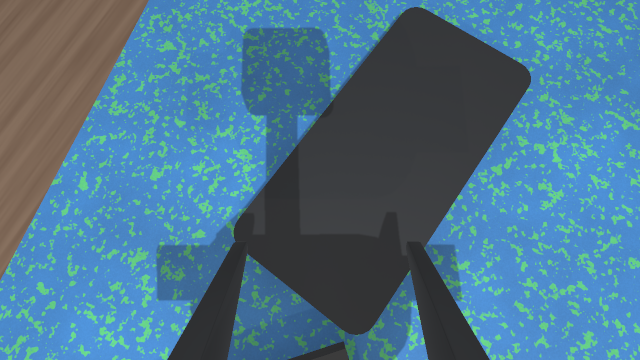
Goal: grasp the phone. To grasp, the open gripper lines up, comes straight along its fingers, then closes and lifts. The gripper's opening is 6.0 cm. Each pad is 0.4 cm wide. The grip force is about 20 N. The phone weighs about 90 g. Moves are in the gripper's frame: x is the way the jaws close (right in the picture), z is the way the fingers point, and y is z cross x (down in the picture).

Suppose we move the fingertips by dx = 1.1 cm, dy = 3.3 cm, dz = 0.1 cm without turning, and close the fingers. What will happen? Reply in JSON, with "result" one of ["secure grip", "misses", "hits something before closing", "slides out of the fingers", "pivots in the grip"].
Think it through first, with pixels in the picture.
Open fingertips: [284, 293] and [420, 293]
Their height above the table: 0.7 cm
Way in: clear.
The fingers overlap it by 0.6 cm from their tips.
They meet a corner or a slope.
That's too steep for friction to hold.
Answer: {"result": "slides out of the fingers"}

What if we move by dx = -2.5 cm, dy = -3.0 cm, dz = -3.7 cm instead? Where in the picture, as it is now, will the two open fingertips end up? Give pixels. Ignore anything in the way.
[81, 282] and [350, 282]

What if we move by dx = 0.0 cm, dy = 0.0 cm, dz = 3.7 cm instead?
[263, 184] and [389, 184]
